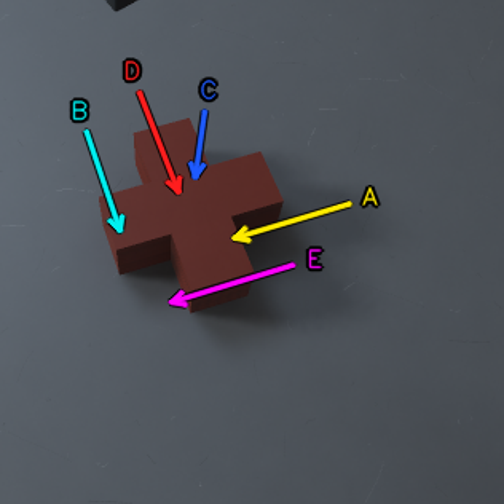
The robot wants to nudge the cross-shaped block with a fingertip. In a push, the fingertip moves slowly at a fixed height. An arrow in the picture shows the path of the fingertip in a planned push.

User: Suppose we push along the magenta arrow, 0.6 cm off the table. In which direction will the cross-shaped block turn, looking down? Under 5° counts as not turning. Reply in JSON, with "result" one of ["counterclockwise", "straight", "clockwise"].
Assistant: {"result": "clockwise"}
